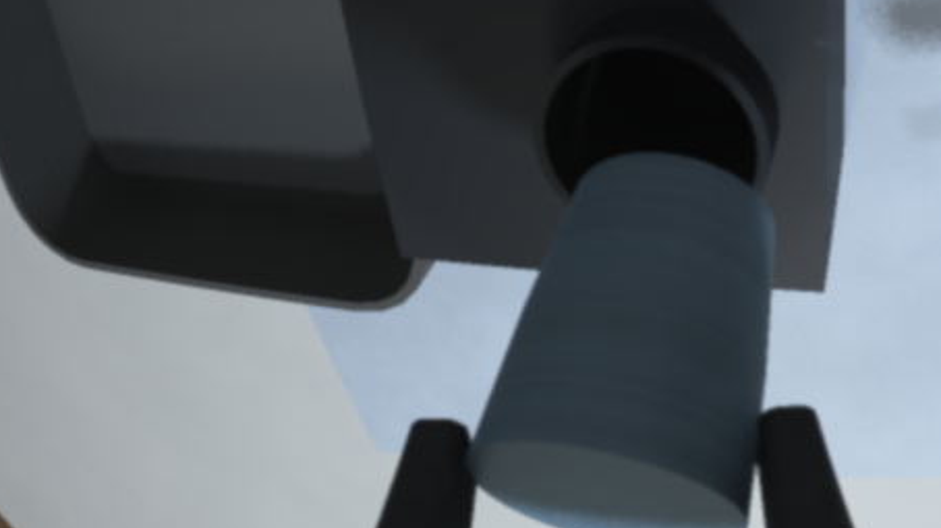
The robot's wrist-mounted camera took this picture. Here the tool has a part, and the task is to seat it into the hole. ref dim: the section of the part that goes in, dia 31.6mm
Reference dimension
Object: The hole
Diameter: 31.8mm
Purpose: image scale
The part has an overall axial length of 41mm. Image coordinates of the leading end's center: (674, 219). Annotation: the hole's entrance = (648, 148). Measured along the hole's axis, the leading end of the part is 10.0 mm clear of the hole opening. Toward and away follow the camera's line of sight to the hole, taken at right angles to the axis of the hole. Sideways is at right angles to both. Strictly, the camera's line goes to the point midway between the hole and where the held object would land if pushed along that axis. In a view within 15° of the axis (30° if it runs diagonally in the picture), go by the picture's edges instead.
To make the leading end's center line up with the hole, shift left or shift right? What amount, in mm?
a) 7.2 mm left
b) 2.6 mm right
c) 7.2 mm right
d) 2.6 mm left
a
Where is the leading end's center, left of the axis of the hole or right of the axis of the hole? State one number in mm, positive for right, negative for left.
7.2
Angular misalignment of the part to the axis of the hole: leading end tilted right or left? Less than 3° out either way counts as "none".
Left
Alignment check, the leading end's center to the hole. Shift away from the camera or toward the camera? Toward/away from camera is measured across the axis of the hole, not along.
Toward
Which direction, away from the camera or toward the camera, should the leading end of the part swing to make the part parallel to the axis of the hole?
Away
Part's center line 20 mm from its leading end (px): (642, 346)
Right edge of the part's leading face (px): (769, 249)
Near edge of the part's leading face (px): (705, 163)
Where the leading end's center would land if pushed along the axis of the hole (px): (689, 181)
